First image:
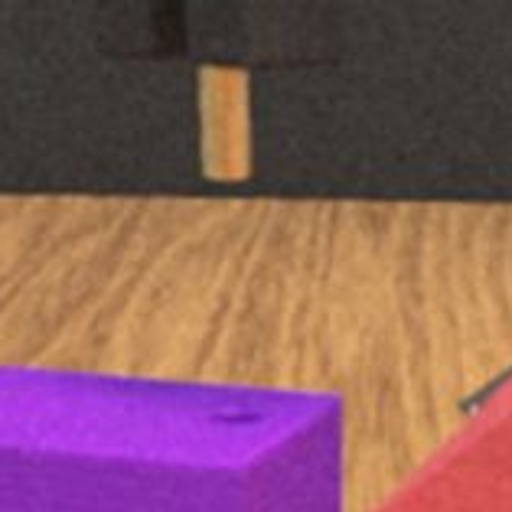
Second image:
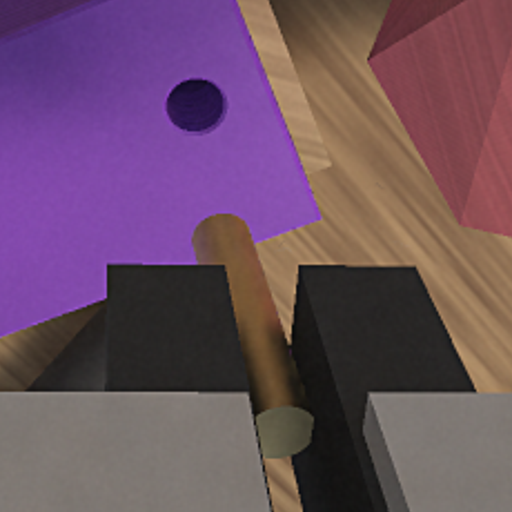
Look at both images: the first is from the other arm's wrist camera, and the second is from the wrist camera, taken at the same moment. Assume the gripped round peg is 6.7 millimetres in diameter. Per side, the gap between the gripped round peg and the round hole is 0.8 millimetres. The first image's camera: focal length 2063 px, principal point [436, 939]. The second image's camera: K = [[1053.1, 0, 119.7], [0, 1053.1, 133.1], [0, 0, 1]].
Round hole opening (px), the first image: [233, 416]
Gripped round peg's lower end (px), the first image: [226, 174]
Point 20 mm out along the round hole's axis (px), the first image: [230, 280]
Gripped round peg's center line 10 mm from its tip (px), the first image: [224, 100]
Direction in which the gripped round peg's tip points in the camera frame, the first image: [-0.03, 0.82, 0.57]
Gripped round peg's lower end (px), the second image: [220, 237]
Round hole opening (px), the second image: [195, 107]
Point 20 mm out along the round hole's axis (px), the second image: [208, 173]
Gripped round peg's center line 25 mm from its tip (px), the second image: [269, 399]
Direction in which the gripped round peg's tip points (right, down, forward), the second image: [-0.10, -0.52, 0.85]
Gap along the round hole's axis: 3.48 cm
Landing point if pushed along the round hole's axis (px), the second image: [195, 107]
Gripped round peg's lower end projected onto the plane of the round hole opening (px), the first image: [232, 416]
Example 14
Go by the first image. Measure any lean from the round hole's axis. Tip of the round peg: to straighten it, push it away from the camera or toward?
Toward
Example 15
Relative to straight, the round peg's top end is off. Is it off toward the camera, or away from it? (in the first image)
toward
